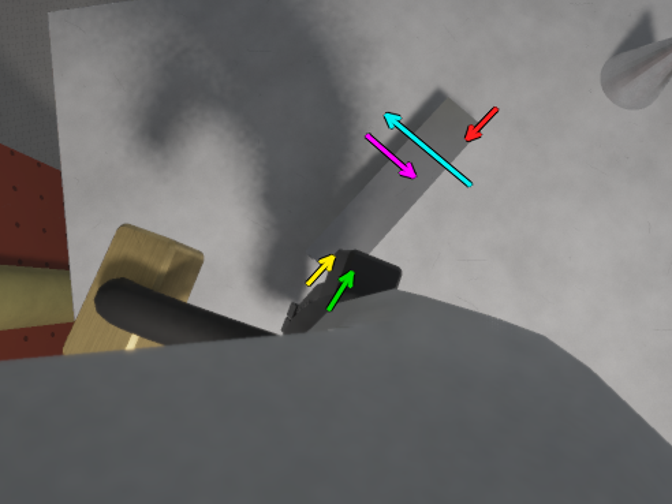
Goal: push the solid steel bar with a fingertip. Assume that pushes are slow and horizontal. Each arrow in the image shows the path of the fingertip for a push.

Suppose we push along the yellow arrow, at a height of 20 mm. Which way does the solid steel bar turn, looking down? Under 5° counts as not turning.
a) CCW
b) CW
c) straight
c
